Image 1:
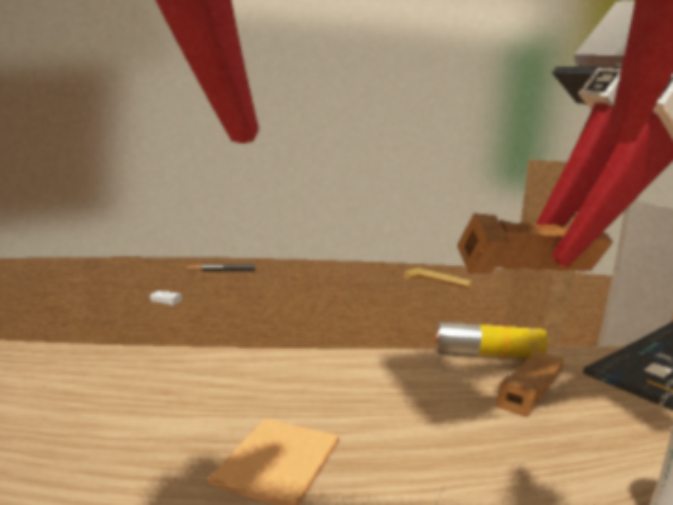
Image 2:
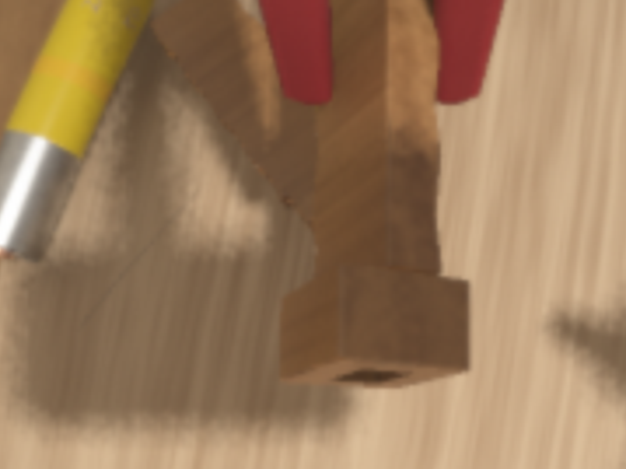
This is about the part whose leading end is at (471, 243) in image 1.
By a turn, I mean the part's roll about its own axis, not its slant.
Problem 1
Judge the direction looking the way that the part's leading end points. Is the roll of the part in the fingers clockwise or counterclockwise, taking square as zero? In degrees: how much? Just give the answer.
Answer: counterclockwise, 27°
